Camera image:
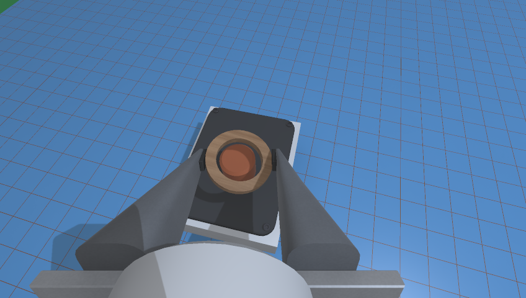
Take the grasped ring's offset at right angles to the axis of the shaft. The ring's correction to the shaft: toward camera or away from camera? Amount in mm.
Away from camera, 11 mm.

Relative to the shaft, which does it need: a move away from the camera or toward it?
away

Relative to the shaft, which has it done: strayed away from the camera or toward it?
toward

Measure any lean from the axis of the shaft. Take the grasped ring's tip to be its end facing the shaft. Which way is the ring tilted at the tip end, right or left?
Left

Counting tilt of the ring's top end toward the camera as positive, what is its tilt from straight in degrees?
5°
